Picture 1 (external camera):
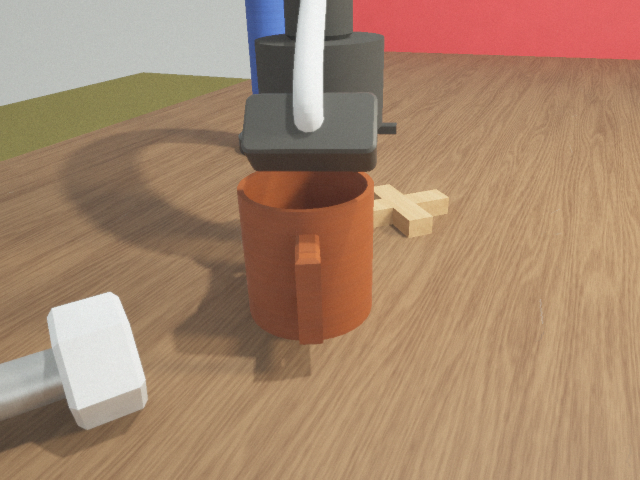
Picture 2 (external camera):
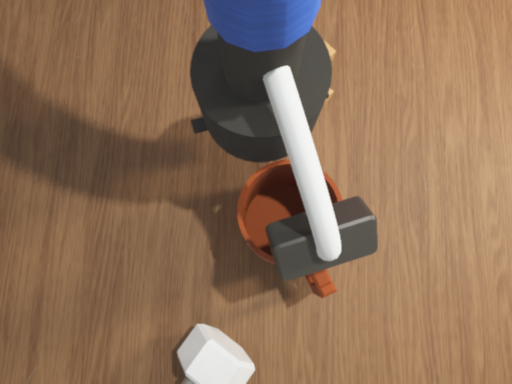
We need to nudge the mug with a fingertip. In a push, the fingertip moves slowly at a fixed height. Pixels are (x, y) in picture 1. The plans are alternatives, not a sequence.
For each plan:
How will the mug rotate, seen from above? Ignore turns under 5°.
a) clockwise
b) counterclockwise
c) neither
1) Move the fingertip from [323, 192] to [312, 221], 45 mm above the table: c
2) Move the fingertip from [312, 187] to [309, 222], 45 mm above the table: c
